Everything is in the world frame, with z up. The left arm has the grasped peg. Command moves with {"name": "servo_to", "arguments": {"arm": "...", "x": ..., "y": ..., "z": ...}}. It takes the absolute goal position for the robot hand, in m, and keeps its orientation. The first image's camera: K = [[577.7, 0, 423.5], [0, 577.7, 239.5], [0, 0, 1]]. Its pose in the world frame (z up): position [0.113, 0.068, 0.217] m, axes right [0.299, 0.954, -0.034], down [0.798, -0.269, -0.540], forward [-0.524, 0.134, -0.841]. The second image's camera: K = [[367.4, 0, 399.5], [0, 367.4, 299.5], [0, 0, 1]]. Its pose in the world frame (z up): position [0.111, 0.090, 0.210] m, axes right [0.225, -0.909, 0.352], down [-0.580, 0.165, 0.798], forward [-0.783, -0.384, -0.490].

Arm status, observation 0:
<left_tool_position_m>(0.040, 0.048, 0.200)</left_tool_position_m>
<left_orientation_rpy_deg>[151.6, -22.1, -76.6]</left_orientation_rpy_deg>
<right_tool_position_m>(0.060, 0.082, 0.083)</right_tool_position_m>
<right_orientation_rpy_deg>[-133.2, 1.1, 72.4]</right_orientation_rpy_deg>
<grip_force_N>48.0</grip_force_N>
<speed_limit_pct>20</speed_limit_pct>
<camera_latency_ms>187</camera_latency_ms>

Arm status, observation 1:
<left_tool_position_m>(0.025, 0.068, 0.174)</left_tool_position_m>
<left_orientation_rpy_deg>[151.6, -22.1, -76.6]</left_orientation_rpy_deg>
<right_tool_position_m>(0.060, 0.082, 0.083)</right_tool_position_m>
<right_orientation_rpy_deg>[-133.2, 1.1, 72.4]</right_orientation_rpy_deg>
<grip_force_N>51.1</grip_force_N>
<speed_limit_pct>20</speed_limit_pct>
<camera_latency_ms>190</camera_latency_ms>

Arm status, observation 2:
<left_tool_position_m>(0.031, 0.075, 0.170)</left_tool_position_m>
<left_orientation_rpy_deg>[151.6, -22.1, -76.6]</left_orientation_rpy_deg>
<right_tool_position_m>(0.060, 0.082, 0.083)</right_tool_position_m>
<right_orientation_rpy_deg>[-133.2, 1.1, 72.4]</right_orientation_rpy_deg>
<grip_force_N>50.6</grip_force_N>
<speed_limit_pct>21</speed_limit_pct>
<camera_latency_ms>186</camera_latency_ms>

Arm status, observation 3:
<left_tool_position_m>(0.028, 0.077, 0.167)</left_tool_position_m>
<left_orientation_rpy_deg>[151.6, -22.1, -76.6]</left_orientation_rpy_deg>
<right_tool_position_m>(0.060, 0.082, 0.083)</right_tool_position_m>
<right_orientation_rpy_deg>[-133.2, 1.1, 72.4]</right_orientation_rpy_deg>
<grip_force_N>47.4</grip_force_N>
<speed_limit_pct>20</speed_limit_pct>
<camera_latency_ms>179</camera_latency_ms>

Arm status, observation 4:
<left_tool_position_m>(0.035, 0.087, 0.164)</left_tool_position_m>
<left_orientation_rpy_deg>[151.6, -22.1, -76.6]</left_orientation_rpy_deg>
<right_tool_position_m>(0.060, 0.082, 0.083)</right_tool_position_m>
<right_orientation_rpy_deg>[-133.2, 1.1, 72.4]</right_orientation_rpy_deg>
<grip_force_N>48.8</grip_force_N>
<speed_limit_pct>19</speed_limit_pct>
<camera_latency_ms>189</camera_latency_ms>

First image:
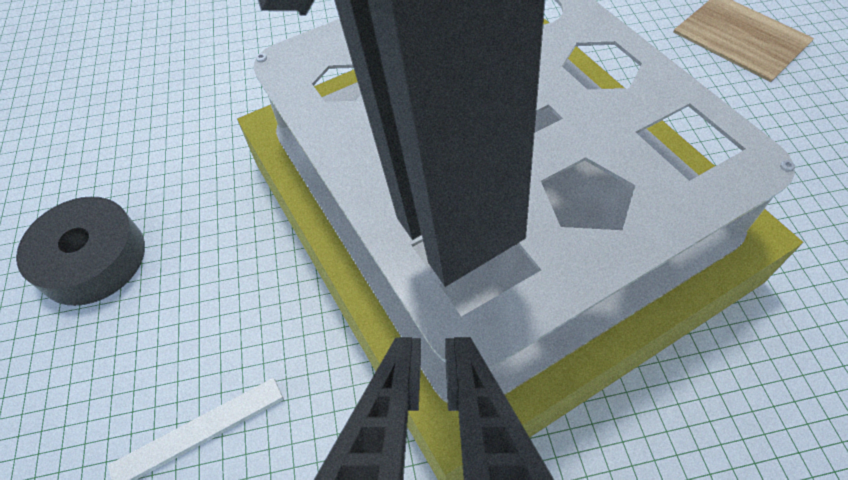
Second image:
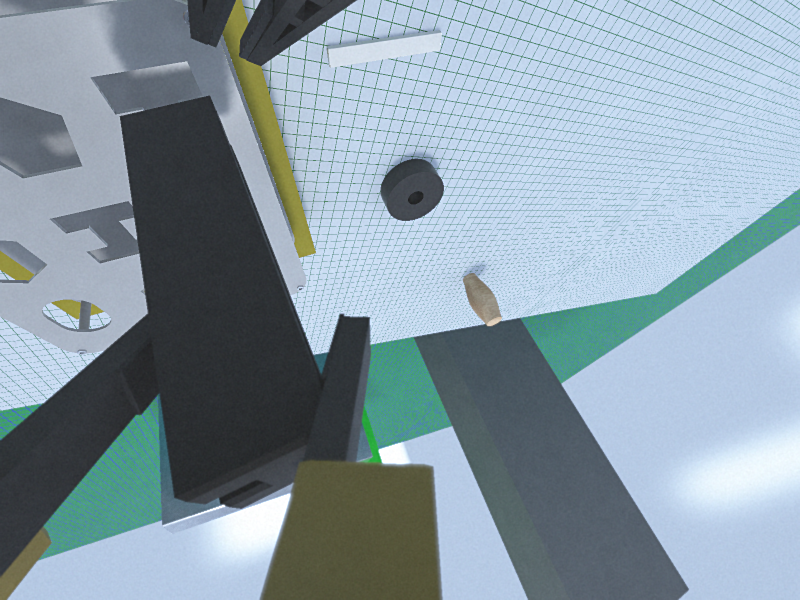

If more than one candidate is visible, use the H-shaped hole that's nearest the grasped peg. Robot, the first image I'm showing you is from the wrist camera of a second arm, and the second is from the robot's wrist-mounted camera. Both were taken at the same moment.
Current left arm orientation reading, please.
[151.6, -22.1, -76.6]
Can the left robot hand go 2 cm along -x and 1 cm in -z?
{"name": "servo_to", "arguments": {"arm": "left", "x": 0.015, "y": 0.087, "z": 0.154}}
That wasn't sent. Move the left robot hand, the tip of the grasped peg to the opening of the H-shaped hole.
{"name": "servo_to", "arguments": {"arm": "left", "x": 0.033, "y": 0.093, "z": 0.144}}
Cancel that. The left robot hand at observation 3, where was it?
(0.028, 0.077, 0.167)
